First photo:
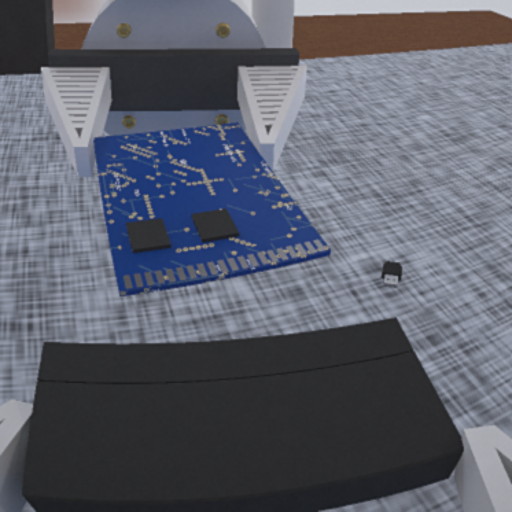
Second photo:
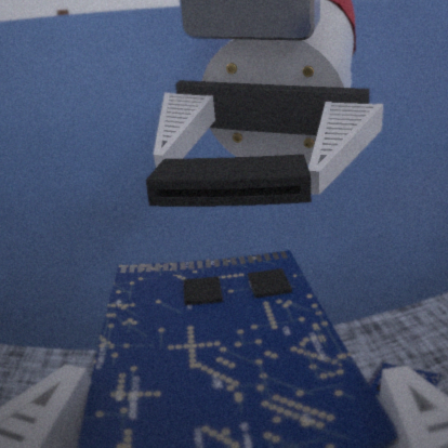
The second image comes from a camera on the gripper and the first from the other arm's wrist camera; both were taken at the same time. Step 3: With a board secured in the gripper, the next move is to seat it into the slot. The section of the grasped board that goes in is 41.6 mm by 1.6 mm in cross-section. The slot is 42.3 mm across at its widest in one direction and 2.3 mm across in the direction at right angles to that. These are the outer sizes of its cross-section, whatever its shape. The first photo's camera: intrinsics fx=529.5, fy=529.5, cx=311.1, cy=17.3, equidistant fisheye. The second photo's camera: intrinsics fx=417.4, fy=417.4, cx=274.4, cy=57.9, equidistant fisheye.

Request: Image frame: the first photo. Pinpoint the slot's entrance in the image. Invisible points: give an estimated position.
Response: (224,356)

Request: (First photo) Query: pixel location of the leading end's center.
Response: (230,276)

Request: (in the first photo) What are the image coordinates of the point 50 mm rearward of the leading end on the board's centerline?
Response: (173,149)

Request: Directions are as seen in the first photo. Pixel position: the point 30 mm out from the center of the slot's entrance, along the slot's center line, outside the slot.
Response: (206,230)

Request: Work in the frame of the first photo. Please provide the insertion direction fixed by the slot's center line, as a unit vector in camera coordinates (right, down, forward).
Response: [0.24, 0.26, -0.94]

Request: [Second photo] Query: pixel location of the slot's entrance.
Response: (227,193)

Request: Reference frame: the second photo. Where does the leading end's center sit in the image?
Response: (204,262)

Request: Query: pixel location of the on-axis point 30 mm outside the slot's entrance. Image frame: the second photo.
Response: (215,239)

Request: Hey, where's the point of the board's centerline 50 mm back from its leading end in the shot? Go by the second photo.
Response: (229,423)

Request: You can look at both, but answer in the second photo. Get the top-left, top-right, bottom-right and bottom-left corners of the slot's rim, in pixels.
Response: (156,190), (300,186), (300,193), (157,197)

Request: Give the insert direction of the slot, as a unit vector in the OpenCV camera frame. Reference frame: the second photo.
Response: [-0.02, -0.04, 1.00]

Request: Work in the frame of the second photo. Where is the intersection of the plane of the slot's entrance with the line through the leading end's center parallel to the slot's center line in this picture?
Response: (216,219)

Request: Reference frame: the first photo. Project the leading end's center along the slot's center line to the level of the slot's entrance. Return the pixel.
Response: (252,387)

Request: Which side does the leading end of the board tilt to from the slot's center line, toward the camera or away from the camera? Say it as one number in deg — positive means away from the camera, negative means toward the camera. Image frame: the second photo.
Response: 4

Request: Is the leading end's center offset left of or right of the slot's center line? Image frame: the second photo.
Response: Left

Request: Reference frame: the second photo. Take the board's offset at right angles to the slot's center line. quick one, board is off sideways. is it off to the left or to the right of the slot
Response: to the left

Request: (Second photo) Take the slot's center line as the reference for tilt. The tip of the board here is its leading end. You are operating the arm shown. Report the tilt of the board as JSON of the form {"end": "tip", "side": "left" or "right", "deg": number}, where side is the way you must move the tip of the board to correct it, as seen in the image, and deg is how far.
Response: {"end": "tip", "side": "right", "deg": 10}

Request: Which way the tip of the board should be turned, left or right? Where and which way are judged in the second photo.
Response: It should be turned to the right.

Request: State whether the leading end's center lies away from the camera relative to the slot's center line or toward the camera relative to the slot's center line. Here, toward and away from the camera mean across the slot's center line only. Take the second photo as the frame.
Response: Away

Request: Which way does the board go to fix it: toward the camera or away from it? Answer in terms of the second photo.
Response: Toward the camera, 9.1 mm.

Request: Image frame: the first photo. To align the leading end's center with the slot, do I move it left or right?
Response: Left

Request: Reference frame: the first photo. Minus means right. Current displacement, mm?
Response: -3.1 mm
